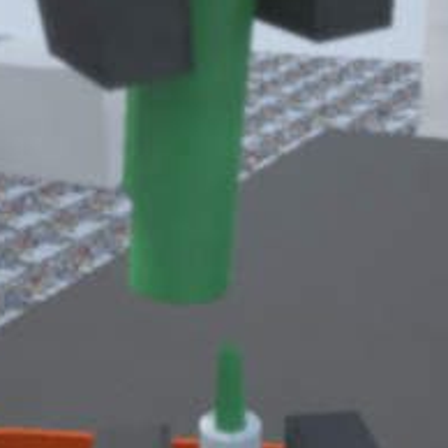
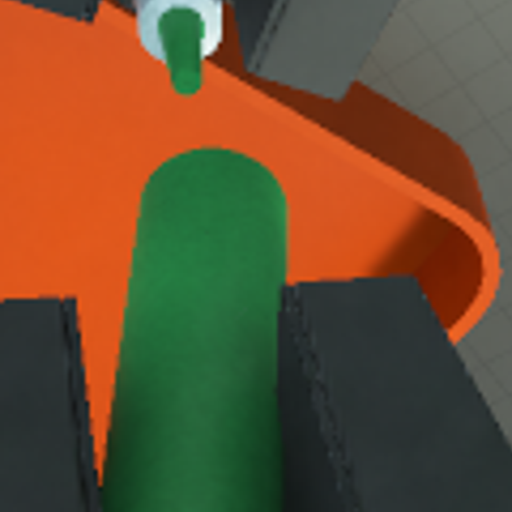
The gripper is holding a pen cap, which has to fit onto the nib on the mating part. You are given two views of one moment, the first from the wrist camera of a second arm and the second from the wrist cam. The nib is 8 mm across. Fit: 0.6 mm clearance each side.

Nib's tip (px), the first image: (229, 348)
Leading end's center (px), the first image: (178, 285)
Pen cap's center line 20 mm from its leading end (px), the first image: (190, 116)
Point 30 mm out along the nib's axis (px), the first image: (227, 85)
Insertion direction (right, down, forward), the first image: [0.04, 0.87, 0.49]
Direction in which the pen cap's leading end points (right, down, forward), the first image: [-0.05, 0.90, 0.44]
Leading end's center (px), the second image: (213, 209)
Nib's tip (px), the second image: (187, 82)
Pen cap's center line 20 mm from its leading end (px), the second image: (201, 355)
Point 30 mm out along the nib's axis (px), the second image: (210, 289)
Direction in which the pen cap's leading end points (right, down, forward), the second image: [0.10, -0.51, 0.85]
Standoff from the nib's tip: 0.004 m
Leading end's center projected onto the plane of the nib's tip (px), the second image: (210, 181)
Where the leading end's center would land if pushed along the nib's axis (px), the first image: (179, 318)
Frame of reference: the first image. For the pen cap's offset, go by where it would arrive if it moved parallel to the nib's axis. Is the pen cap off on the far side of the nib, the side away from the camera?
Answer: Yes
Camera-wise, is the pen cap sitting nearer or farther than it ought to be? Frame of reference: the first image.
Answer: farther
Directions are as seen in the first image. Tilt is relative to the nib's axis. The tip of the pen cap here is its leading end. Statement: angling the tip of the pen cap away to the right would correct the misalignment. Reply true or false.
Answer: true
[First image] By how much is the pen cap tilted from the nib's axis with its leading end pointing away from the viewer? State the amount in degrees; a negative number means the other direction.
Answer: -3
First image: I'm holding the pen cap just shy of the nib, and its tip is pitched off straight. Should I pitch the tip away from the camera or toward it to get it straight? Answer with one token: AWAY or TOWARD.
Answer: AWAY
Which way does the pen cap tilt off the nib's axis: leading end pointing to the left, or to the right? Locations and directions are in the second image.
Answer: Right
